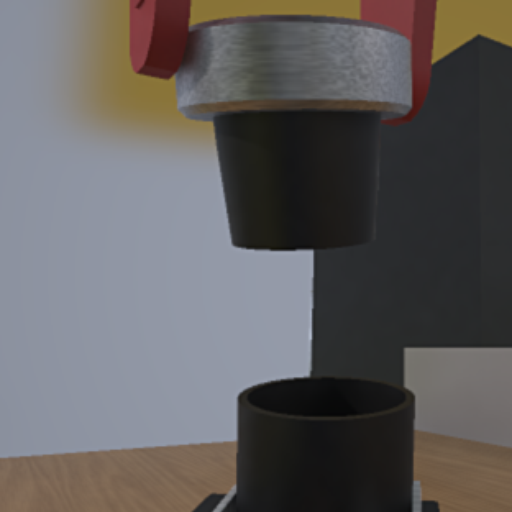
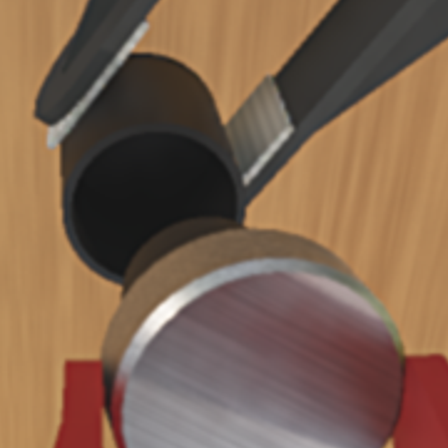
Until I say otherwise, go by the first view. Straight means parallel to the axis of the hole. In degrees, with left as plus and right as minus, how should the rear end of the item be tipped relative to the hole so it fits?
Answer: -3°
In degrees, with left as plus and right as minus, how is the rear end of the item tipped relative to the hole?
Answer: +3°
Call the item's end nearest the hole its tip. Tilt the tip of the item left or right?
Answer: Left
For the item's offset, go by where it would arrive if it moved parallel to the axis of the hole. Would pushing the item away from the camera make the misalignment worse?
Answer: No
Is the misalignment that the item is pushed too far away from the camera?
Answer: No
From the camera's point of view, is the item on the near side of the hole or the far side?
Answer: The near side.
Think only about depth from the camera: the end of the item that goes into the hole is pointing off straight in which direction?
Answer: Away from the camera
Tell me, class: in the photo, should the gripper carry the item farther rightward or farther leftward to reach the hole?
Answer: It should carry it farther rightward.
